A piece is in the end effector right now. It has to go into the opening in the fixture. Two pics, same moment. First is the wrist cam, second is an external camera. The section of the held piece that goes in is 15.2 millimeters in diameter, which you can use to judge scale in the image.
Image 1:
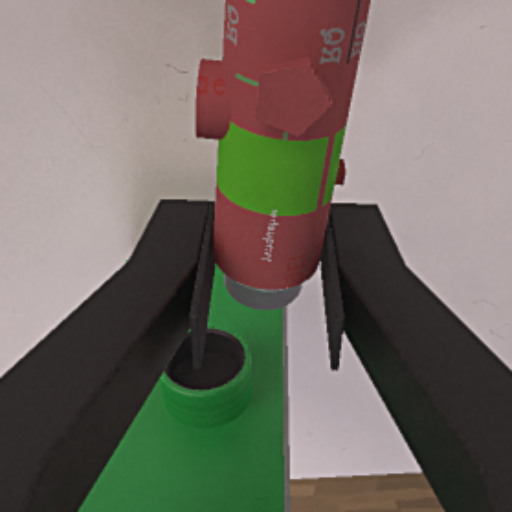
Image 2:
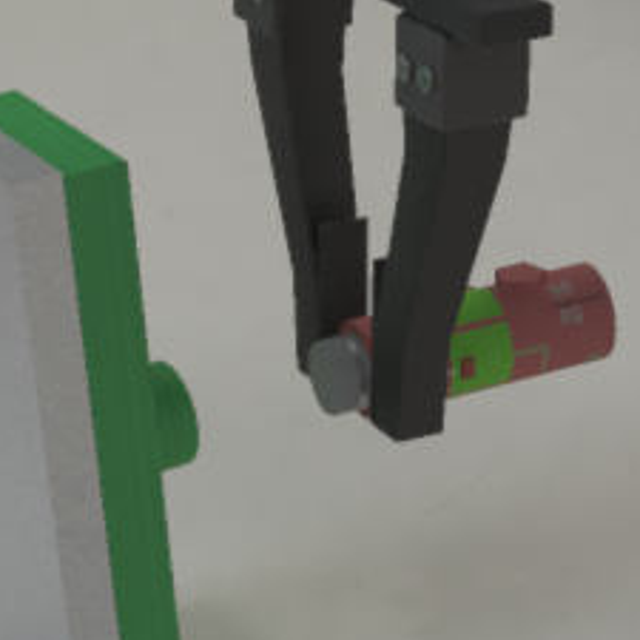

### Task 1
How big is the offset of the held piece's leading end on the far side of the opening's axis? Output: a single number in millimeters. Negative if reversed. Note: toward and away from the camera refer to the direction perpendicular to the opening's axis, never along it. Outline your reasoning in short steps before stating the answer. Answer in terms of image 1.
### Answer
Image 1: tip at (262, 284), opening at (204, 357)
Image 2: tip at (322, 379), opening at (175, 411)
Let g be the gap along the axis, d the offset away from image 1's camera, and s the offset to the right in image 1
s ≈ 13.3 mm
In image 1 it looks 12.6 mm out along the axis: 0.67 g + 0.74 d - 0.05 s = 12.6
In image 2 it looks 29.8 mm out along the axis: 0.93 g - 0.21 d + 0.31 s = 29.8
Solving: g = 26.3 mm, d = -5.9 mm
Answer: -5.9

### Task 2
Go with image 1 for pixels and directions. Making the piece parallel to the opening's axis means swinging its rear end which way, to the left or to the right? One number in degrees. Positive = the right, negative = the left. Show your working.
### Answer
Tip at (262, 284)
50 mm back along its center line: (294, 26)
If it were straight, that would be at (257, 24)
The difference has a component of 36.6 px to the right
At about 6.94 px/mm, that's 36.6 / 6.94 = 5.3 mm
Its rear end leans asin(5.3 / 50) = 6° that way, so its tip points to the left
Answer: -6

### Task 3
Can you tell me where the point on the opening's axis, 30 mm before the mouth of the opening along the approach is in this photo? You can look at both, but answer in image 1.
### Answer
(192, 256)

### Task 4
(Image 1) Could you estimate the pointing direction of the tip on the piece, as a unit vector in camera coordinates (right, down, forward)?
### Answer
[-0.12, 0.77, 0.63]

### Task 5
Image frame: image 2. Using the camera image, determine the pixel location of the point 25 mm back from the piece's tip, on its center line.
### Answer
(436, 350)

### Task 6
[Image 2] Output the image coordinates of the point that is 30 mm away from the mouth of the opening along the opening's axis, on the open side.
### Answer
(305, 370)

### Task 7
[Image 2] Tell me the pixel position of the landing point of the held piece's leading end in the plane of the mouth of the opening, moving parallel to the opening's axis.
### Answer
(205, 416)

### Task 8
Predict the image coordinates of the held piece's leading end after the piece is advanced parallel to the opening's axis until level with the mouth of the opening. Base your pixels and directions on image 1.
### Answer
(264, 372)

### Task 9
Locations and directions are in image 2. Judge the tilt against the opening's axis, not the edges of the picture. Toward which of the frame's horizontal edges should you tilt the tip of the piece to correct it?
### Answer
Toward the bottom edge
